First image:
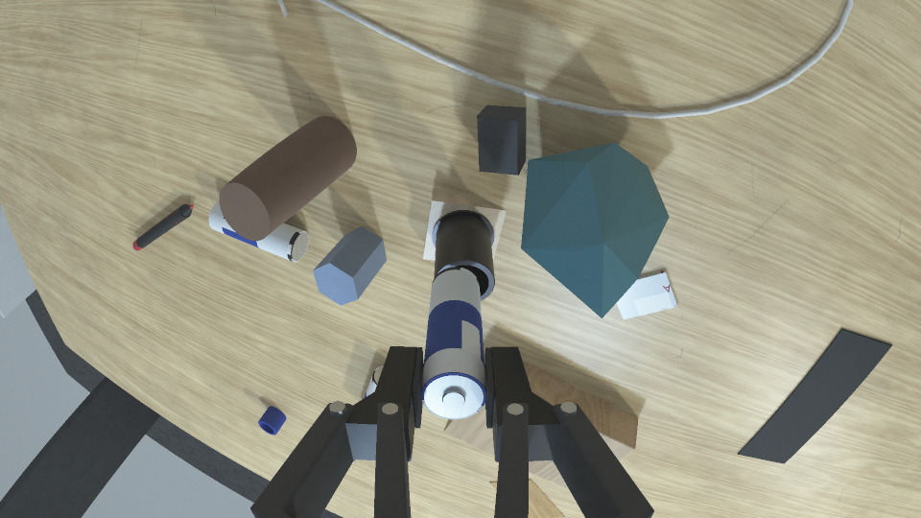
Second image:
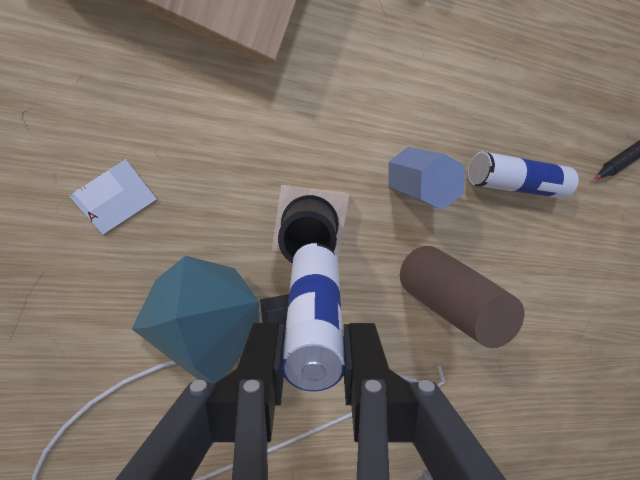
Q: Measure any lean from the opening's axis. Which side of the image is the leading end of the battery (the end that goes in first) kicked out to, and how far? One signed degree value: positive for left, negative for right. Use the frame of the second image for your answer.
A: 2°

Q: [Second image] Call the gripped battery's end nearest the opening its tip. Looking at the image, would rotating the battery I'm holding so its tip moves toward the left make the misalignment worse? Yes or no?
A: Yes

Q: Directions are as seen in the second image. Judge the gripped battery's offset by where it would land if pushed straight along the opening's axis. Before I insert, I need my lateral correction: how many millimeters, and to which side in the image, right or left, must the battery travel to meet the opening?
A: 5.1 mm, left

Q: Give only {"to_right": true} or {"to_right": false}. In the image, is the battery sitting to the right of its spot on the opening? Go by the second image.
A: {"to_right": true}

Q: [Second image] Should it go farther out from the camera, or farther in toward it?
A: Farther in toward the camera, 7.8 mm.

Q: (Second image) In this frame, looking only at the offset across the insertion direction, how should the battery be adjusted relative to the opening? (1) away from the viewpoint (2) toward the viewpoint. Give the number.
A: 2

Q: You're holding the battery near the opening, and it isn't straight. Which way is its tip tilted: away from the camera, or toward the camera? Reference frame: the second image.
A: toward

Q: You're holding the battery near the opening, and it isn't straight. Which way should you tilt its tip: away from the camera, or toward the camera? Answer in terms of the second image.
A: away

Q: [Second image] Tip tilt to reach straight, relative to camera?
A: 13° away from the camera.
